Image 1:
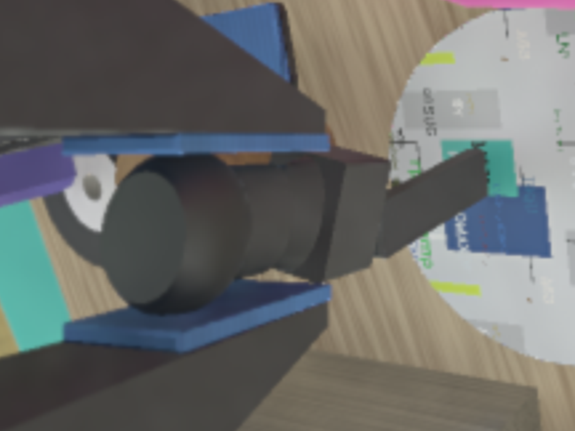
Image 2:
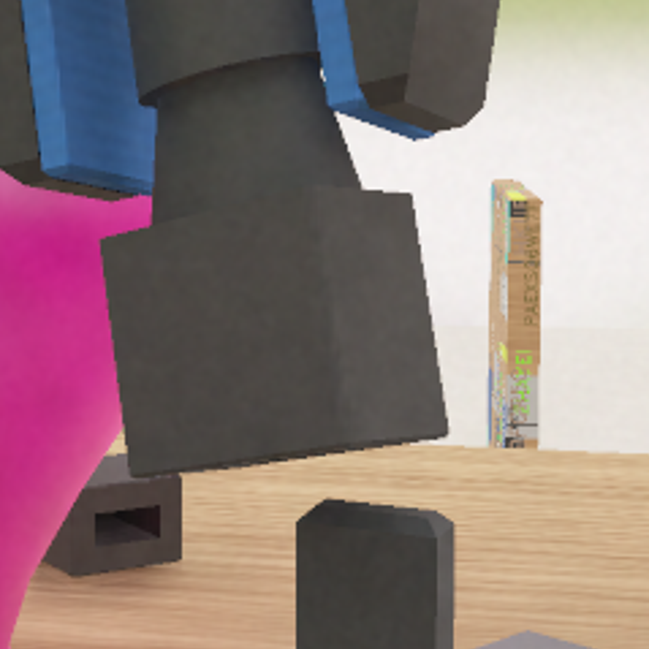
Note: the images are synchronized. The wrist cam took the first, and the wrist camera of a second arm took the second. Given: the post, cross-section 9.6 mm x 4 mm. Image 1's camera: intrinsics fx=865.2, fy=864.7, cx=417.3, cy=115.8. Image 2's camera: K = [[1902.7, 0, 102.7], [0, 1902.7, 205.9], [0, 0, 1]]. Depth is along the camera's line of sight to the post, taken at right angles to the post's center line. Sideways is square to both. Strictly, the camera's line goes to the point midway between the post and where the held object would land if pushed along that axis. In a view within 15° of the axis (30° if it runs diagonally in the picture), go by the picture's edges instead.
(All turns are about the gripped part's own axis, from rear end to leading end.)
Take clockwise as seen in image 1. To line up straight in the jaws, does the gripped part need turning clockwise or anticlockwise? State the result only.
Anticlockwise

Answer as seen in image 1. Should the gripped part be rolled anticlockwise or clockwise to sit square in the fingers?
Anticlockwise

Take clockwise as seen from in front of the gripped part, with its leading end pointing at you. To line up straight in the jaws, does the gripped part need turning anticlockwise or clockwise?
Clockwise
